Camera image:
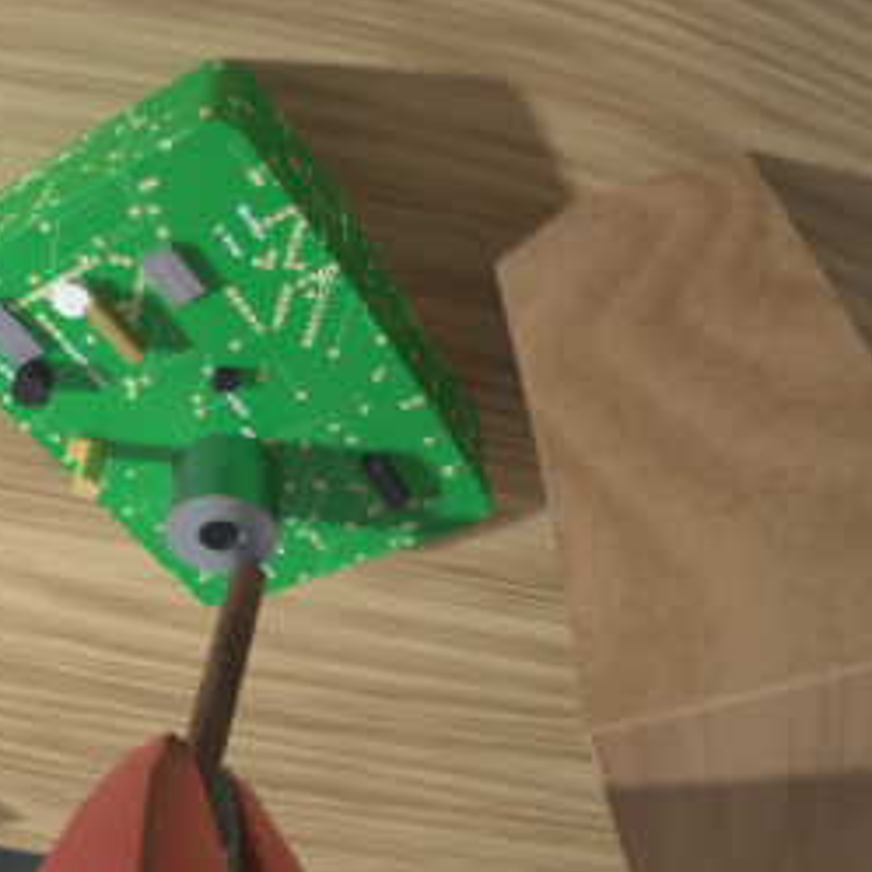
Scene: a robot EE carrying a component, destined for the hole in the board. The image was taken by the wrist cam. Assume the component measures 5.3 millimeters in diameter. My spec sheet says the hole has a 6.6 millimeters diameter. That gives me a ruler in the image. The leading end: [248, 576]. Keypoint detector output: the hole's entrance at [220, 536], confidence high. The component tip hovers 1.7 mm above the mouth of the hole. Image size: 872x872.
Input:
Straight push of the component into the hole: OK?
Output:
No. Tilt the component's rear end 7 deg to the right and 5 deg away from the viewer, pivoting on its leading end. Move the component 4 mm to the left and 6 mm toward the viewer. Then slide it straight in.

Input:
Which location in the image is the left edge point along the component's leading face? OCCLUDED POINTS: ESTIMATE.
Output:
[229, 572]

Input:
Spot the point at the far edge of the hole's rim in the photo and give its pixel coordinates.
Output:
[219, 551]

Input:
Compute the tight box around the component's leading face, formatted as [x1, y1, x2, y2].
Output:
[230, 562, 266, 589]

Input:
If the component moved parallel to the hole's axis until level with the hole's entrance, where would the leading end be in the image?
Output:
[248, 566]
